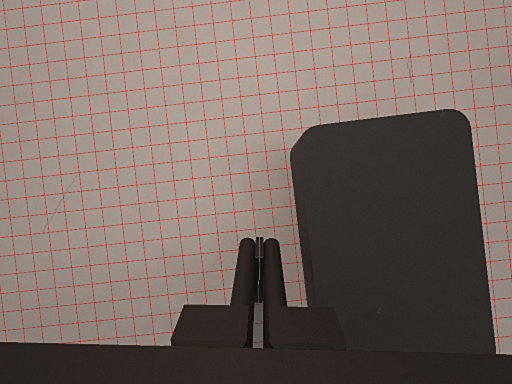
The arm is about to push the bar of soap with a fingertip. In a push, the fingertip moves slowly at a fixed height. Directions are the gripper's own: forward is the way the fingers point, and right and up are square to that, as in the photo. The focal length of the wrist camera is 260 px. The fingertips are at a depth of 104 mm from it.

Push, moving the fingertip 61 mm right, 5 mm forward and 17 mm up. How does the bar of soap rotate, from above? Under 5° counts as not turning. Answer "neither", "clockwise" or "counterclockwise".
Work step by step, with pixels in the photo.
The push goes from [259, 258] to [415, 216].
In the photo, it goes mostly right.
The center of mass is at [379, 241].
The push's line passes above the center of mass.
Pushing right, above the center of mass, turns it clockwise.
Answer: clockwise
